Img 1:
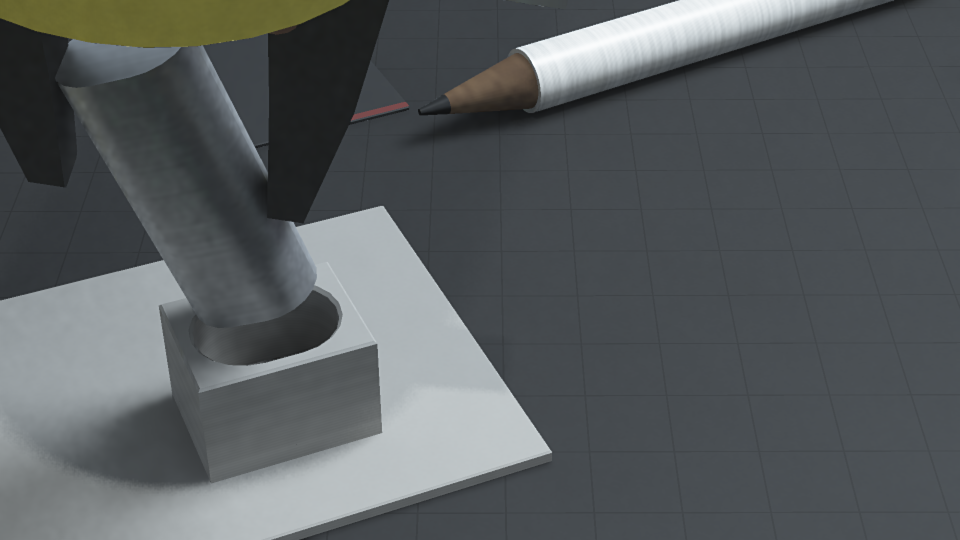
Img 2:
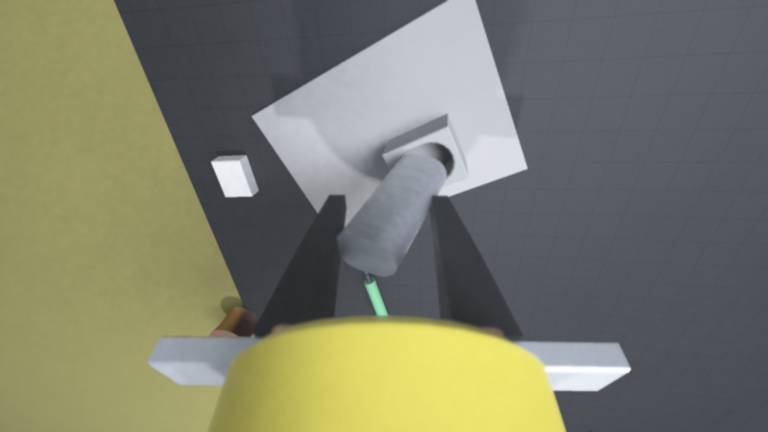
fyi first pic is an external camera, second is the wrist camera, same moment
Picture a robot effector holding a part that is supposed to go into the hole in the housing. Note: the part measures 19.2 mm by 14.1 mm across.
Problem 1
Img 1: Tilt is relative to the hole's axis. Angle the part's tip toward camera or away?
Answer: toward
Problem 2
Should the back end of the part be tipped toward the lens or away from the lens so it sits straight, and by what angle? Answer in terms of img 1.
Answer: Away from the lens, 4°
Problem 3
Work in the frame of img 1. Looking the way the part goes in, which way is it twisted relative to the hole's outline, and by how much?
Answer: Clockwise, 27°
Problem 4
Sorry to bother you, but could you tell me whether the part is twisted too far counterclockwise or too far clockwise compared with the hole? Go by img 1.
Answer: Clockwise
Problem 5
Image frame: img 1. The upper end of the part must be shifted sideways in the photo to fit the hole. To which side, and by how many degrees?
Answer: Right, 17°
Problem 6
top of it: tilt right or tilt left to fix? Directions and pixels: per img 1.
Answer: right
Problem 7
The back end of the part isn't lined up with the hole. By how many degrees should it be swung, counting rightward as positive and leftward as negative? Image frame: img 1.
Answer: +17°
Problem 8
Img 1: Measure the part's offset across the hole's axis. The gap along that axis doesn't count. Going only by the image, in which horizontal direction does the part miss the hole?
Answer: Leftward
